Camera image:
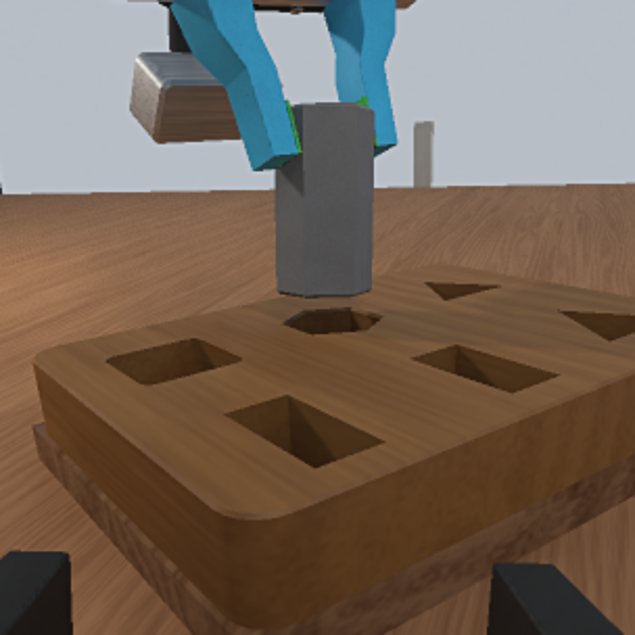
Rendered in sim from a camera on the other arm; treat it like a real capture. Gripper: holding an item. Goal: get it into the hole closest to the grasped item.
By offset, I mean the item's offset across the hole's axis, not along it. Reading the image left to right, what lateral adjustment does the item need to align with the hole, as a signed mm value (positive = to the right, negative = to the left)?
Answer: +2.6 mm
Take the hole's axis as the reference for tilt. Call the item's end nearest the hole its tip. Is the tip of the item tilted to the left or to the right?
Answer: The tip is tilted to the left.
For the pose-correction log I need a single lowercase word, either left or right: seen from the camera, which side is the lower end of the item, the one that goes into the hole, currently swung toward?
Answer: left
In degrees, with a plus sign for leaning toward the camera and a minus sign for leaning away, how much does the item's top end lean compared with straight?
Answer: -7°
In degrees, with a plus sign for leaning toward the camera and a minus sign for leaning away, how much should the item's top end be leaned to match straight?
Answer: +7°
